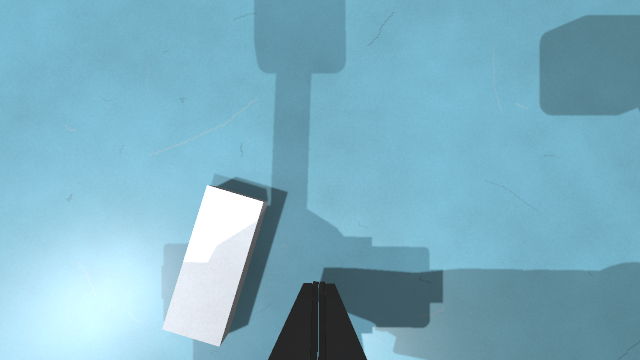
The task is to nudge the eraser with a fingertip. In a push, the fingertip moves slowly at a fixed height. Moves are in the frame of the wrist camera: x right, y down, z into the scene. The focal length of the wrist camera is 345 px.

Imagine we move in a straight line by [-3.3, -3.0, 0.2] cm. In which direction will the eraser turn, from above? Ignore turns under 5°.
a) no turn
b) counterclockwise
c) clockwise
b
